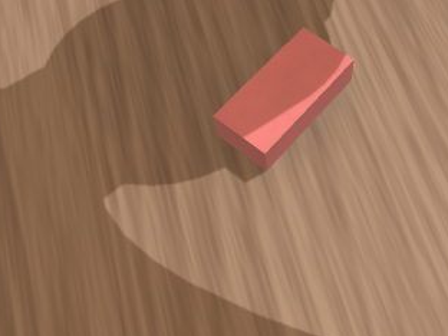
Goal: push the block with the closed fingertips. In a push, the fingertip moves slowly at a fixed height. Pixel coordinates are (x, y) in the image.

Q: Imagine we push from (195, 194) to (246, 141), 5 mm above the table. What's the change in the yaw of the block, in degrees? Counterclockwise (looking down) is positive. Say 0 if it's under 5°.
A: 0
